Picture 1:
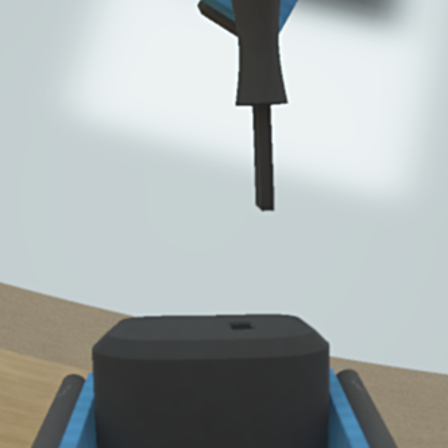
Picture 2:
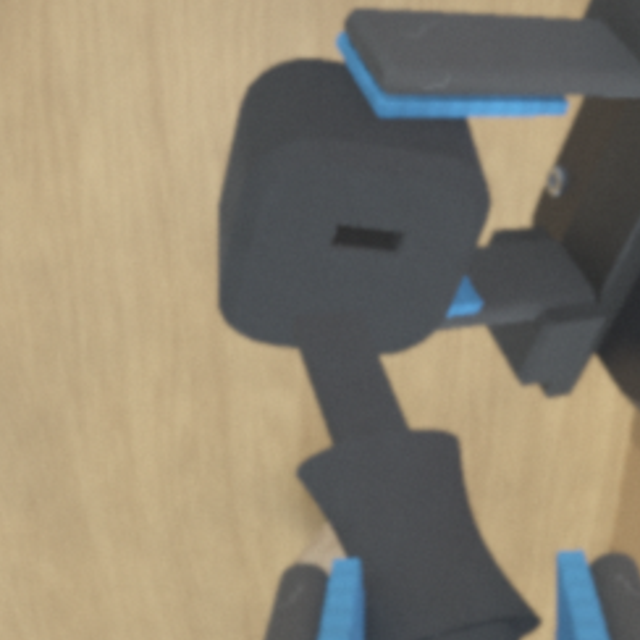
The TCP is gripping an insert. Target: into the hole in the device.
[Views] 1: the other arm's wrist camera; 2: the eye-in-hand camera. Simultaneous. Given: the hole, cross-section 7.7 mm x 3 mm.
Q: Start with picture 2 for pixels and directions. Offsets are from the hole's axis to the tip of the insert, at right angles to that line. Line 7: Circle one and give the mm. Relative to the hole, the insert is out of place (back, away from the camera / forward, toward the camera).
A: Forward, toward the camera, 6.7 mm

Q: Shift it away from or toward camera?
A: Away

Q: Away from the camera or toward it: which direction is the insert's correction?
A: Away from the camera.

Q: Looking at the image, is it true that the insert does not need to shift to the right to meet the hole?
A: No

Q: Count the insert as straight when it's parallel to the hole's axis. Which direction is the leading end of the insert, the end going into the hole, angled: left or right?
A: left

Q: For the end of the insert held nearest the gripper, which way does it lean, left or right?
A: right

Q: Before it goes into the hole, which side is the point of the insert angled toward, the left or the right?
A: It's angled toward the left.

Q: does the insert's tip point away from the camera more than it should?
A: no
